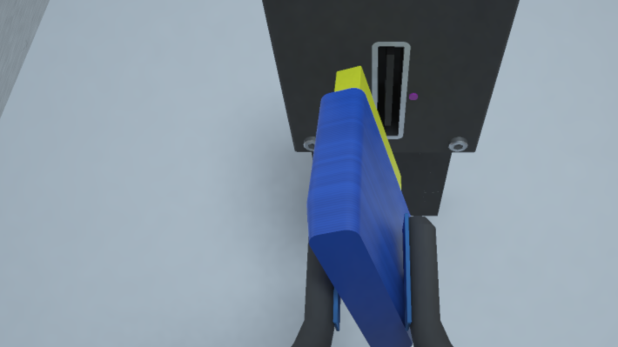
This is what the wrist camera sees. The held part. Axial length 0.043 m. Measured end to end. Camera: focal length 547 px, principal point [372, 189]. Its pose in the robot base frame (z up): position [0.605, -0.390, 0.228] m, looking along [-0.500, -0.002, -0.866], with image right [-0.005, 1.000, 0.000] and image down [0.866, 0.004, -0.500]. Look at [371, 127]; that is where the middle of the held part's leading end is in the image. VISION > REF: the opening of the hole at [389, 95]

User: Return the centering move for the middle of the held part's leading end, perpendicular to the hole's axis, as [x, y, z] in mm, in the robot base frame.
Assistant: [0.0, 4.0, -2.9]

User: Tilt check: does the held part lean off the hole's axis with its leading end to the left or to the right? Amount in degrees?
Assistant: 0.5 deg right

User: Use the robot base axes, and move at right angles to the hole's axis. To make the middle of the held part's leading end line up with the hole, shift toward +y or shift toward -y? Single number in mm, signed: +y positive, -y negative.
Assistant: +4.0

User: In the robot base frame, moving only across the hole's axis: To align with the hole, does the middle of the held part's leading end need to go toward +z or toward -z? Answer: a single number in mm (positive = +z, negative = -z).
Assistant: -2.9

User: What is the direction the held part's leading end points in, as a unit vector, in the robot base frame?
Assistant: [-0.97, 0.01, -0.25]

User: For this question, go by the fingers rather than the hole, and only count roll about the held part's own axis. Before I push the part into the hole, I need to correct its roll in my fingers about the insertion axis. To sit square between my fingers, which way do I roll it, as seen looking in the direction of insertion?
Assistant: Clockwise

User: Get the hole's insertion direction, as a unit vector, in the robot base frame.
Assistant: [-1.00, 0.00, 0.00]

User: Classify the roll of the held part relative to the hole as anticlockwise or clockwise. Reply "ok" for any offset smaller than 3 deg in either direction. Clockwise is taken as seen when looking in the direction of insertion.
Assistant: anticlockwise

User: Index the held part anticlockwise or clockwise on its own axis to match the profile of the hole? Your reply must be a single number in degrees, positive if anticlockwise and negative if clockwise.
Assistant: -16.8

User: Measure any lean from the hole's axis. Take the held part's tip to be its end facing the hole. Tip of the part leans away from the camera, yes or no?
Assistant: Yes

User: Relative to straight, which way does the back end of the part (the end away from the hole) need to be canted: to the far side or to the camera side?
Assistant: Far side

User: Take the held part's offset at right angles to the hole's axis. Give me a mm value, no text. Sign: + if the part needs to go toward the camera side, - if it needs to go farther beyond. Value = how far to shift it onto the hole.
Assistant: -3.0

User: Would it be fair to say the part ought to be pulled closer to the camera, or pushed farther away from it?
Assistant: pushed

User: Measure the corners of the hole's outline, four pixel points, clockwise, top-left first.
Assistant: [377, 46], [404, 46], [398, 136], [376, 136]

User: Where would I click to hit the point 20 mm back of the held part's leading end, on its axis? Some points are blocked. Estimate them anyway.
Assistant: [369, 194]

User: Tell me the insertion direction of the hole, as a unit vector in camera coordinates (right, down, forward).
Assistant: [0.00, -0.87, 0.50]

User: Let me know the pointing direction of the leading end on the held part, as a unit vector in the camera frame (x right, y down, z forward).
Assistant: [0.02, -0.71, 0.70]

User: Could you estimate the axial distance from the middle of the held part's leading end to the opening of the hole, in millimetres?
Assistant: 11.3

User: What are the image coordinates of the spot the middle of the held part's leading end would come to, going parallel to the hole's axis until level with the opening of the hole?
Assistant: [371, 87]
